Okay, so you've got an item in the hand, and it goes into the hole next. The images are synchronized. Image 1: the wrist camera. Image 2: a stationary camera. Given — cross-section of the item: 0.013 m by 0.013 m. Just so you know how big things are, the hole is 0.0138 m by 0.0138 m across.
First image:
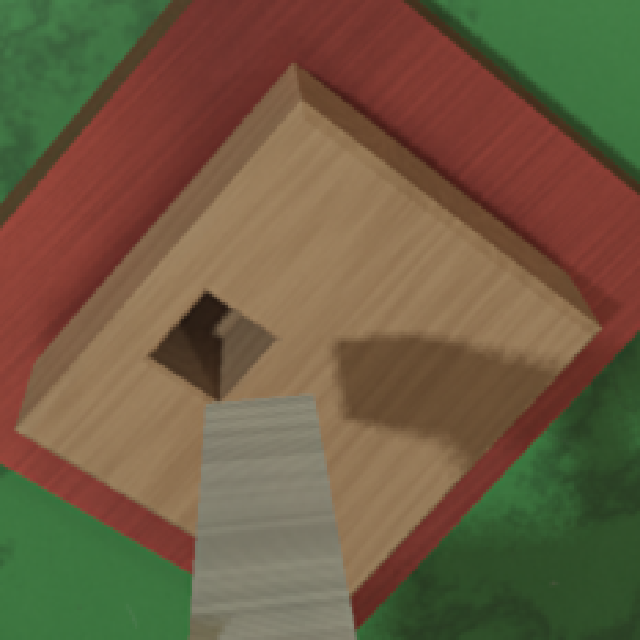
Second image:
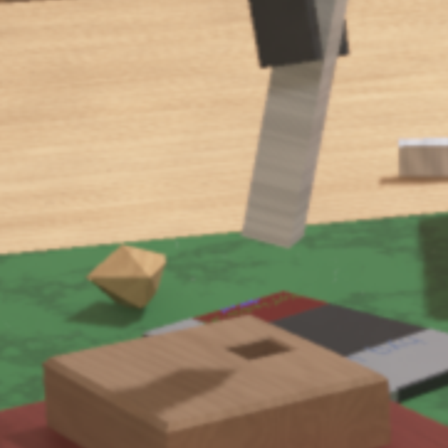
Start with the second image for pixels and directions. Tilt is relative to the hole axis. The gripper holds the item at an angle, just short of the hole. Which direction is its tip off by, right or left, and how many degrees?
Left, 12 degrees
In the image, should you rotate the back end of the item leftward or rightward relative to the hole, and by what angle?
Leftward, 12°
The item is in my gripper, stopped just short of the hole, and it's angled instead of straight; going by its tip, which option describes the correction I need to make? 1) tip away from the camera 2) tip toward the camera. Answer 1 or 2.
2
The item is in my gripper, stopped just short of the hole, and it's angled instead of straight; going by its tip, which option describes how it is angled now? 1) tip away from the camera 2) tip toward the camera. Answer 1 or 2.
1
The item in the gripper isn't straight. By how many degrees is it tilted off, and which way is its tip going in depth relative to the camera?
4°, tip away from the camera
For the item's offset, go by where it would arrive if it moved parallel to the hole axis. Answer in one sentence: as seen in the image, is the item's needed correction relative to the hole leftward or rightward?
Its needed correction is leftward.
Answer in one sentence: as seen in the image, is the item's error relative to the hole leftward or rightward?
Its error is rightward.
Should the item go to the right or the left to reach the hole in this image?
The left
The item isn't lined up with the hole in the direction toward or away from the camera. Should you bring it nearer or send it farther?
Farther
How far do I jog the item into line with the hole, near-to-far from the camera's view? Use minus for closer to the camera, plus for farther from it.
+8.3 mm
